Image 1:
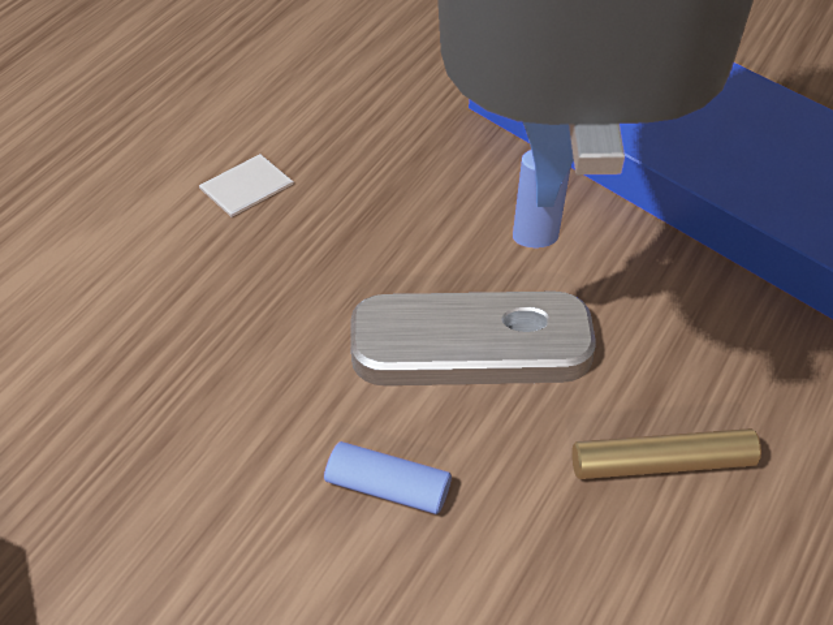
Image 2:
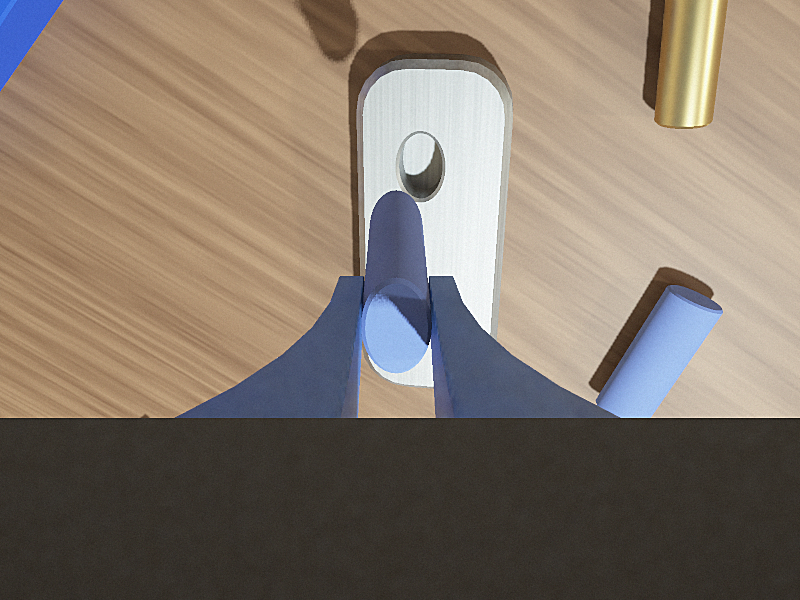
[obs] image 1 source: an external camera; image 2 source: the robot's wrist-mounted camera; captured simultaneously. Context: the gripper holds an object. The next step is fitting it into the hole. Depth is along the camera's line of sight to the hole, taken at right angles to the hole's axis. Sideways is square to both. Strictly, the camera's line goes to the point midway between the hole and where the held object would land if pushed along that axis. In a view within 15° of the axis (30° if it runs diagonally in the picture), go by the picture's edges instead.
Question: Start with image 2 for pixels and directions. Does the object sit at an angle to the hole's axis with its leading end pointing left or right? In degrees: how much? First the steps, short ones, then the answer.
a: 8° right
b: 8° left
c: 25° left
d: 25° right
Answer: Leading end at (396, 228)
30 mm back along its center line: (396, 316)
If it were straight, that would be at (361, 314)
The difference has a component of 33.2 px right
At about 8.12 px/mm, that's 33.2 / 8.12 = 4.1 mm
Its rear end leans asin(4.1 / 30) = 8° that way, so its leading end points left
Answer: b
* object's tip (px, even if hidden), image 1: (535, 236)
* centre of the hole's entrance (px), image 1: (525, 319)
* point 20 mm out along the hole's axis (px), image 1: (530, 273)
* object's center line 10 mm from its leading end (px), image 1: (538, 214)
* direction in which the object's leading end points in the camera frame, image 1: [-0.01, 0.56, 0.83]
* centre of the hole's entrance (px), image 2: (420, 167)
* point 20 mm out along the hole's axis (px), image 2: (407, 199)
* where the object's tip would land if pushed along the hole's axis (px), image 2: (420, 167)
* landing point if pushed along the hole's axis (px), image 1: (526, 319)

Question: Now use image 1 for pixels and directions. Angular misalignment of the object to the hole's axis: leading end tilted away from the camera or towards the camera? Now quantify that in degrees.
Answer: 8° away

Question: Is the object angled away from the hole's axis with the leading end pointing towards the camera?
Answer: no
